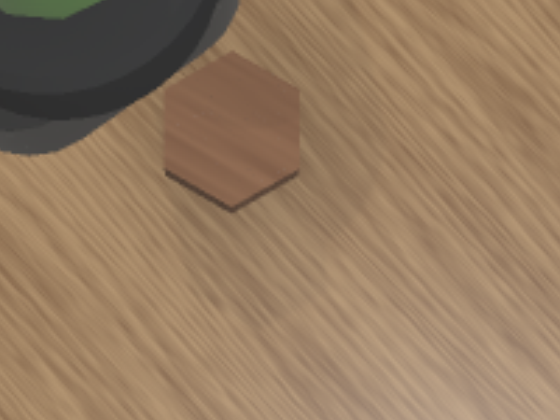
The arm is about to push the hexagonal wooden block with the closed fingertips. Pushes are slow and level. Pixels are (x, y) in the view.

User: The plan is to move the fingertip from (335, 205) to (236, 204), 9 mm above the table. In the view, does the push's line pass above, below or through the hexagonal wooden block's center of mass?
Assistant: Below it

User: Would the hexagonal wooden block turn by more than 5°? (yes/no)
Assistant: yes
